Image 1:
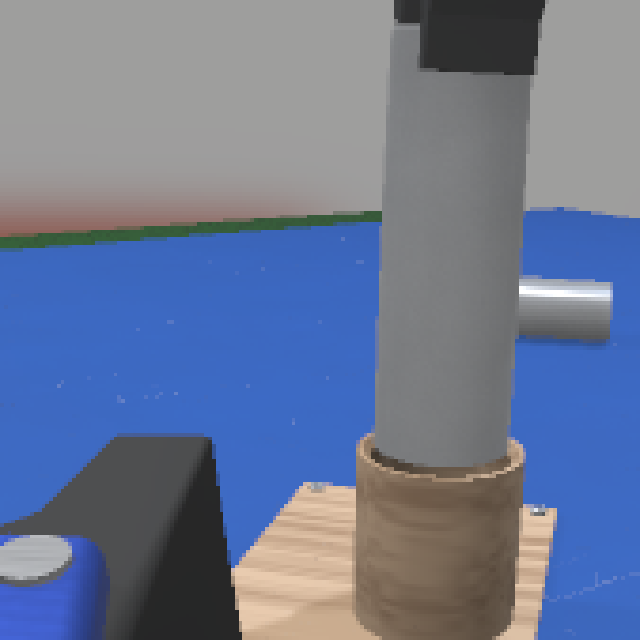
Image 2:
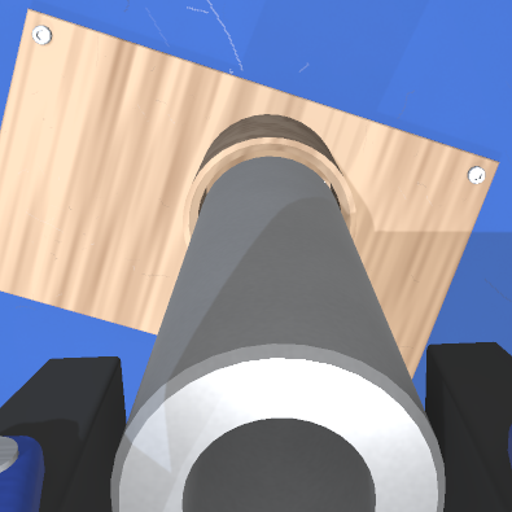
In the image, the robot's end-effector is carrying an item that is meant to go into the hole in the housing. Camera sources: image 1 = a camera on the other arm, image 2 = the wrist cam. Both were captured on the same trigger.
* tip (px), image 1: (441, 443)
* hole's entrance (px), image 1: (441, 449)
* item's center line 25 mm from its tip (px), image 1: (446, 342)
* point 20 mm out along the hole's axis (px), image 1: (445, 369)
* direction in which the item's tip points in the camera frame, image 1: [-0.06, 0.99, 0.12]
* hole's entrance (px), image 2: (270, 223)
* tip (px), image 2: (270, 225)
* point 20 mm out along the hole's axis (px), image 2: (270, 250)
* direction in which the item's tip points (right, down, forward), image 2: [-0.03, -0.25, 0.97]
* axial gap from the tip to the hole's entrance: 1.5 mm
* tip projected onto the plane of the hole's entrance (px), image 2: (270, 223)
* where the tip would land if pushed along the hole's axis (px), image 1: (441, 449)
